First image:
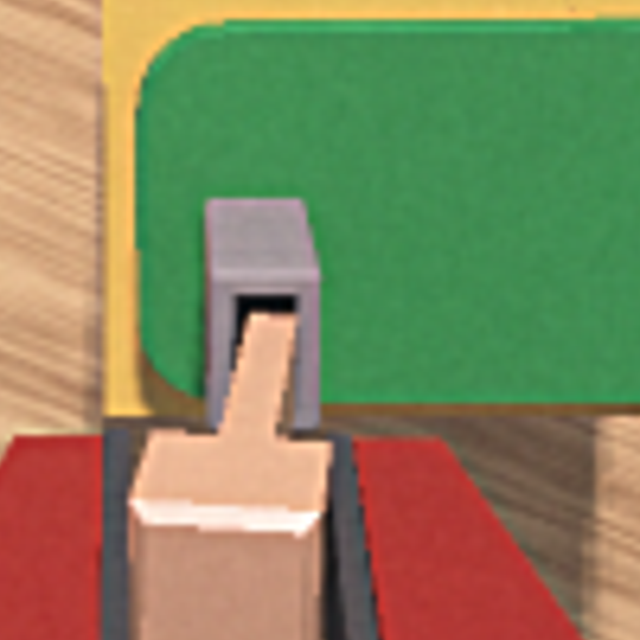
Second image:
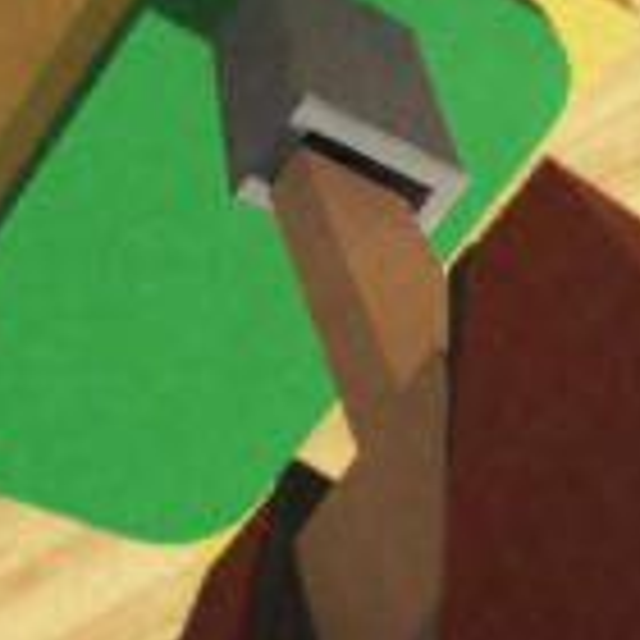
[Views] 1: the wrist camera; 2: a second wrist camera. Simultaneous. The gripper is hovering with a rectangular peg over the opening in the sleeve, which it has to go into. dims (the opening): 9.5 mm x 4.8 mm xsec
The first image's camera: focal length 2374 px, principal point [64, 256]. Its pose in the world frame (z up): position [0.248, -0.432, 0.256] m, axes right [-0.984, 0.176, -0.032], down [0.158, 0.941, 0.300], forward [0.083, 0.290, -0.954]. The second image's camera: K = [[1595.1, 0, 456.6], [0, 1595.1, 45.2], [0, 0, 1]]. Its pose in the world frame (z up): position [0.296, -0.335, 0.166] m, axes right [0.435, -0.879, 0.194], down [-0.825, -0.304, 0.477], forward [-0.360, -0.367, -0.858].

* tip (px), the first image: [272, 365]
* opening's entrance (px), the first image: [265, 354]
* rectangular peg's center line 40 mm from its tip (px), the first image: [224, 586]
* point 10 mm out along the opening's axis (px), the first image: [271, 400]
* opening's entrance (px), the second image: [351, 188]
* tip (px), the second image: [337, 193]
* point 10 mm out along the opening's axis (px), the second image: [375, 284]
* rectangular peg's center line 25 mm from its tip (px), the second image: [438, 428]
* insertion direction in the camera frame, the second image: [-0.19, -0.48, 0.86]
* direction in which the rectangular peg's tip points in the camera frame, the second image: [-0.26, -0.38, 0.89]
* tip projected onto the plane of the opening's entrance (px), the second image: [336, 190]
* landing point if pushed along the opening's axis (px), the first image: [272, 363]
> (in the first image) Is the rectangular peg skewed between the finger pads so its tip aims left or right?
right
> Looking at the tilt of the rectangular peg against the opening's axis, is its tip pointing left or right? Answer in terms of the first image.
right
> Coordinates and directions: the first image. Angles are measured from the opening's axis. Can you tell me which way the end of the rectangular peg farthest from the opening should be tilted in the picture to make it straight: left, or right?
Right
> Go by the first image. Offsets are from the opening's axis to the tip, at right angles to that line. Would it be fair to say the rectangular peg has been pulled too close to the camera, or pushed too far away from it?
pushed
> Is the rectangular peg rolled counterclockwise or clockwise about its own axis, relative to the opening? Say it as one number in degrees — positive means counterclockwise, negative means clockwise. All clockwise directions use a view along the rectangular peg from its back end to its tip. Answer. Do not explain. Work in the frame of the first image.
-1
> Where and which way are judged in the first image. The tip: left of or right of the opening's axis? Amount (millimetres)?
right, 0.4 mm
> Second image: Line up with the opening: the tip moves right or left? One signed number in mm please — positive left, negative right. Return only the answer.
-0.9
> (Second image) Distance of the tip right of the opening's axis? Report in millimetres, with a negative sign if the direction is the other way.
-0.9
